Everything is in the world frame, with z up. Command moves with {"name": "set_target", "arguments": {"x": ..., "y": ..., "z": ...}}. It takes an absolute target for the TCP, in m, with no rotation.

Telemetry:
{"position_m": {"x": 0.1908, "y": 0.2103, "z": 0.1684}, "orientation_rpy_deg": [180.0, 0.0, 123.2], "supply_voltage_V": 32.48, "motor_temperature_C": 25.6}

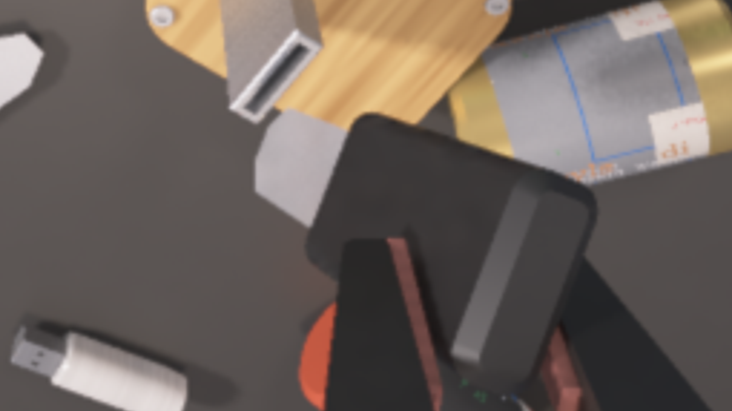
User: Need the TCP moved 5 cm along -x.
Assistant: {"name": "set_target", "arguments": {"x": 0.1408, "y": 0.2103, "z": 0.1684}}
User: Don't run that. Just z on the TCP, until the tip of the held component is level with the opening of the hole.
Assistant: {"name": "set_target", "arguments": {"x": 0.1908, "y": 0.2103, "z": 0.1562}}
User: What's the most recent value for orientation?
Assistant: [180.0, 0.0, 123.2]
